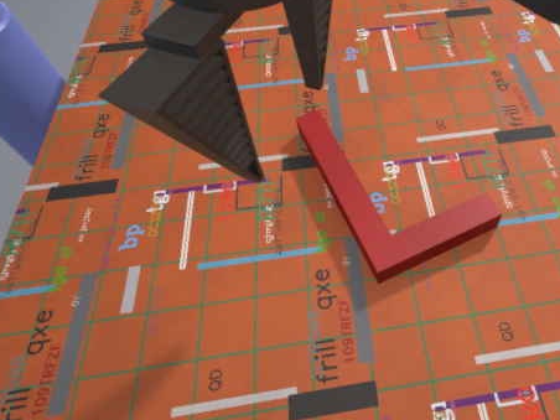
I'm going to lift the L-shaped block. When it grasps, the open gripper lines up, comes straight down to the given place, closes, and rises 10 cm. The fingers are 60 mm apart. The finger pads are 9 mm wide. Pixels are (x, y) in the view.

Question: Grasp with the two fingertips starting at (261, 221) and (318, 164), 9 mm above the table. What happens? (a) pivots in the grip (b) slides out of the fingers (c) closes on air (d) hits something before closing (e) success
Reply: d
